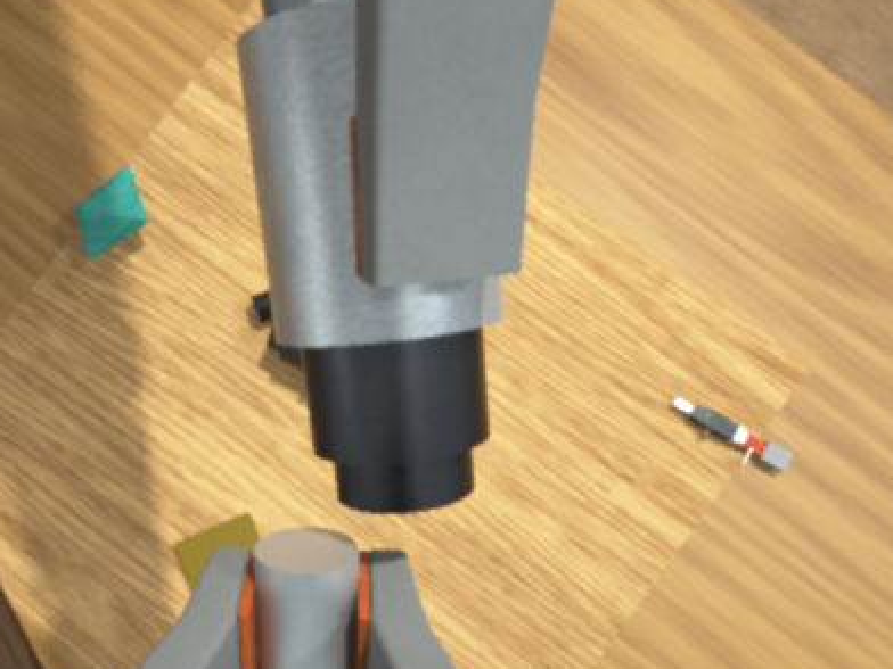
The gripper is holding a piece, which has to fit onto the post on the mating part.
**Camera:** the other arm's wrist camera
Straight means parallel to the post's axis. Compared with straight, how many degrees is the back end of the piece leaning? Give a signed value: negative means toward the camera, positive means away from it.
+5°

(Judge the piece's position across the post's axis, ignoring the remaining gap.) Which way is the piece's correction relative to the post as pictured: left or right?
Left

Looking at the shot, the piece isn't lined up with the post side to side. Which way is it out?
Right

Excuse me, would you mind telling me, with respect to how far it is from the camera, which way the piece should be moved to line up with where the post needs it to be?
Nearer the camera

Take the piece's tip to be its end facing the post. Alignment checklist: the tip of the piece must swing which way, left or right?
left

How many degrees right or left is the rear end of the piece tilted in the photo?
7° left.

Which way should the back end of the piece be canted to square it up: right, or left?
It should be canted right.
